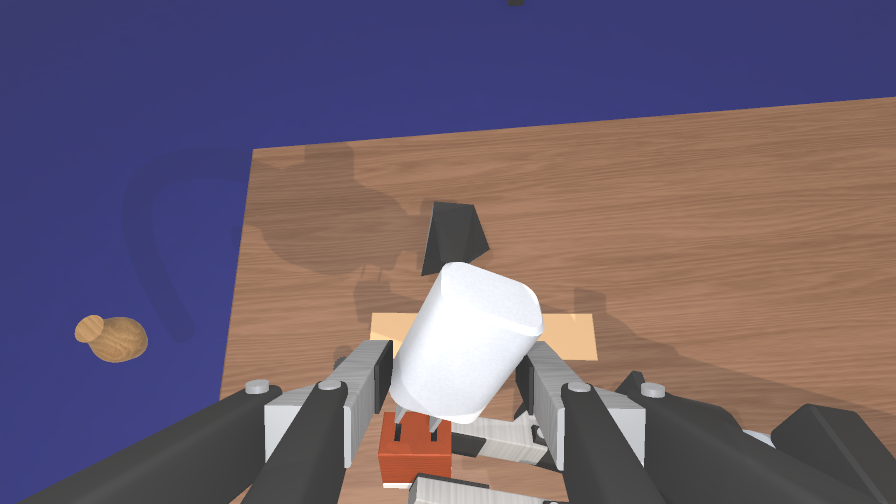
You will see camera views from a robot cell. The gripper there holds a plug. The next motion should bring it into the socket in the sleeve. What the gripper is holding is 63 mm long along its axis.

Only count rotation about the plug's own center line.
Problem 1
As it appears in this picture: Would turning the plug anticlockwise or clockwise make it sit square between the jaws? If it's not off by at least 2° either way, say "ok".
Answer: ok
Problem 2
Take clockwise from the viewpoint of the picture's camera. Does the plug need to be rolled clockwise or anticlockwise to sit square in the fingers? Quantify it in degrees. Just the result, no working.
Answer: 0°
